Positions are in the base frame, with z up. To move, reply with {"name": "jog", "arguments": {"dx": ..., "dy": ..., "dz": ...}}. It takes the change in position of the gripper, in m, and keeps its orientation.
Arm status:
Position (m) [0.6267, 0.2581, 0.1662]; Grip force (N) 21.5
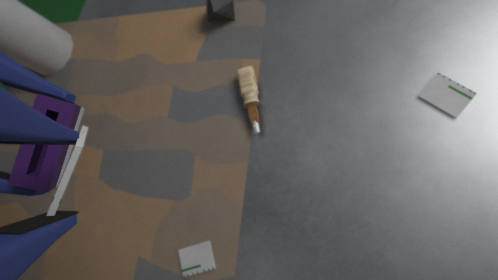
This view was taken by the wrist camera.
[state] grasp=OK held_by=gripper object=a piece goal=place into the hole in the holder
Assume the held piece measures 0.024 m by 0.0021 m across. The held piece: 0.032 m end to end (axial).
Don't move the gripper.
{"name": "jog", "arguments": {"dx": 0.0000, "dy": 0.0000, "dz": 0.0000}}
